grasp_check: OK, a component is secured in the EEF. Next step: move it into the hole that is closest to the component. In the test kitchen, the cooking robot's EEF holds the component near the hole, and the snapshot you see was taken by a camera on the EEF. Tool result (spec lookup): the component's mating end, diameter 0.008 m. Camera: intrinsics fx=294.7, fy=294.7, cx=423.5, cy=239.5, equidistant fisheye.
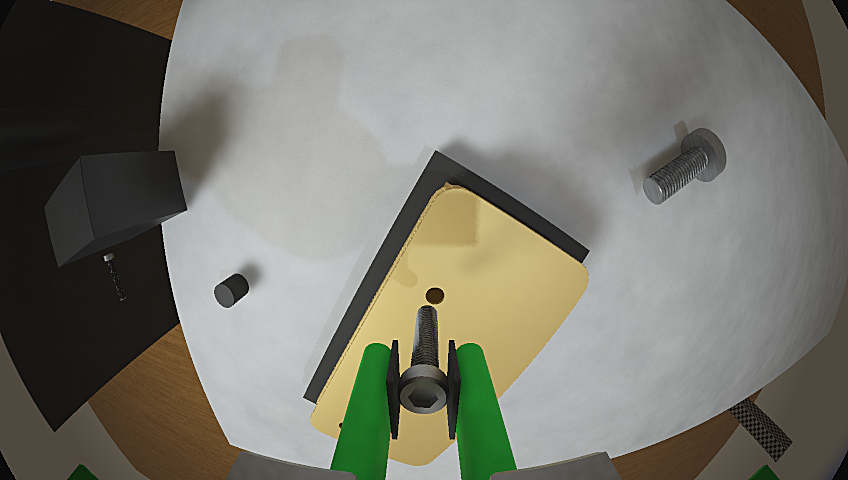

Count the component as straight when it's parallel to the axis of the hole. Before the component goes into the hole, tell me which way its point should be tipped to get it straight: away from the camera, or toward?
Toward
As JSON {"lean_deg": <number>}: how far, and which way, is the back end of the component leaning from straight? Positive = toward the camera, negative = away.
{"lean_deg": 4}
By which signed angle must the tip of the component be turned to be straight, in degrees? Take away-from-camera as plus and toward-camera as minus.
-4°
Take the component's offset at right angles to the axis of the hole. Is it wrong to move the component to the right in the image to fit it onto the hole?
No
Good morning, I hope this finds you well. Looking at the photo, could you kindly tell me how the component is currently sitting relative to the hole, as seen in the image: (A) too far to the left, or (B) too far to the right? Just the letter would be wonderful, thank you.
A
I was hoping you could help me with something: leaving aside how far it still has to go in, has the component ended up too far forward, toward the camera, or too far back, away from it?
forward
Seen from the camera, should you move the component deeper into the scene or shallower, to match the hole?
Deeper
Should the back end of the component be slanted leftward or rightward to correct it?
It should be slanted rightward.
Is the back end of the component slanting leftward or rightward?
It slants leftward.
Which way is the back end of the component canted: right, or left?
It's canted left.
